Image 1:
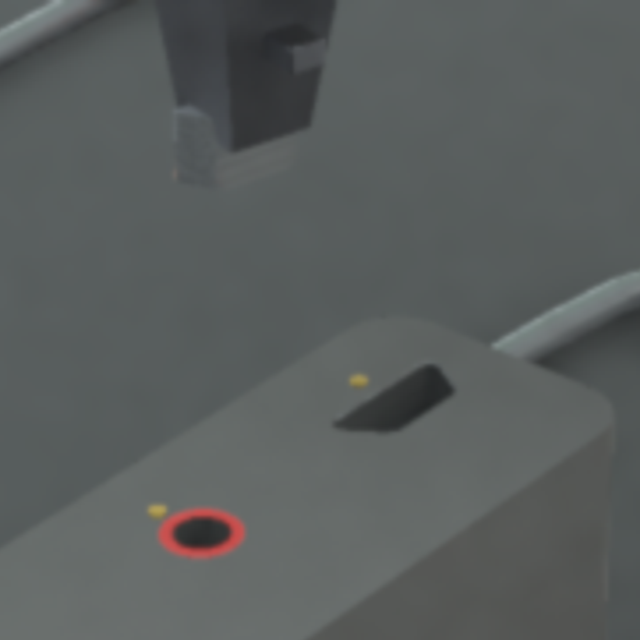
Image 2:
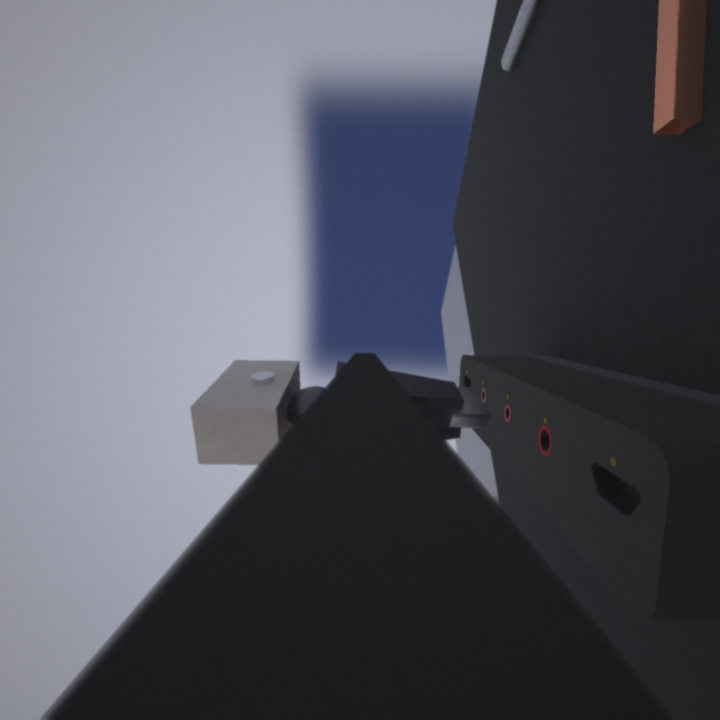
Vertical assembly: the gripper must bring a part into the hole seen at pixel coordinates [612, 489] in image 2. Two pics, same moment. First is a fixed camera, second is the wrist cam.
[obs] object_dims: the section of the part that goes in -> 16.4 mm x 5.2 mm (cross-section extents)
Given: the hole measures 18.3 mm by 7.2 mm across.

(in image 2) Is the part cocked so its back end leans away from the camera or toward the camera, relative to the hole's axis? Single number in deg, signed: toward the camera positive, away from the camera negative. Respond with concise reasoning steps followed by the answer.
If it were straight, the part would be seen about 75° from end-on
It's seen about 74° from end-on
Its back end leans 75 - 74 = 1° toward the camera, so its tip points away from the camera
Answer: 1
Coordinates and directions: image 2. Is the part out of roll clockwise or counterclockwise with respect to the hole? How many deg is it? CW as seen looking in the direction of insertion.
13° clockwise
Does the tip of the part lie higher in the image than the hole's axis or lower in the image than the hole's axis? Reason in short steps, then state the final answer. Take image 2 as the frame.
Tip at [480, 409], hole at [612, 489]
Gap along the axis ≈ 28.6 mm
Pushed straight in, it lands at [597, 412]
Its miss has a component of 76.9 px up in the image
Scale that way ≈ 4.33 px/mm
Offset = 76.9 / 4.33 = 17.8 mm
Answer: Higher
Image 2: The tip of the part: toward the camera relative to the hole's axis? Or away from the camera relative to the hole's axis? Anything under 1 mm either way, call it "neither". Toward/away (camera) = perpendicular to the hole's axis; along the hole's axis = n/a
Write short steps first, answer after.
Image 2: tip at [480, 409], hole at [612, 489]
Image 1: tip at [245, 170], hole at [402, 401]
Let g be the gap along the axis, d the offset away from image 2's camera, and s the offset downward in image 2
s ≈ -17.7 mm
In image 2 it looks 25.6 mm out along the axis: 0.87 g + 0.5 d + 0.05 s = 25.6
In image 1 it looks 26.1 mm out along the axis: 0.85 g - 0.49 d - 0.19 s = 26.1
Solving: g = 28.6 mm, d = 3.2 mm
Answer: Away
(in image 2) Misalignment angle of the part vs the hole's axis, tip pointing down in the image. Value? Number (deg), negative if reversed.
-1
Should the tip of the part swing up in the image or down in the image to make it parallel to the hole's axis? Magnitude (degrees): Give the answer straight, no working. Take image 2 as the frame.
1° down
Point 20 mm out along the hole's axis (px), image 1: [401, 250]
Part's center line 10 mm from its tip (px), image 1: [244, 89]
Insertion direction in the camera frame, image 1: [0.01, 0.75, 0.66]
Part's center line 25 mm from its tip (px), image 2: [379, 407]
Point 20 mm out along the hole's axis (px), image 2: [523, 486]
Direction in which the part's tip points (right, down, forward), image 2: [1.00, 0.01, -0.01]
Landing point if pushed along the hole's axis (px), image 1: [252, 387]
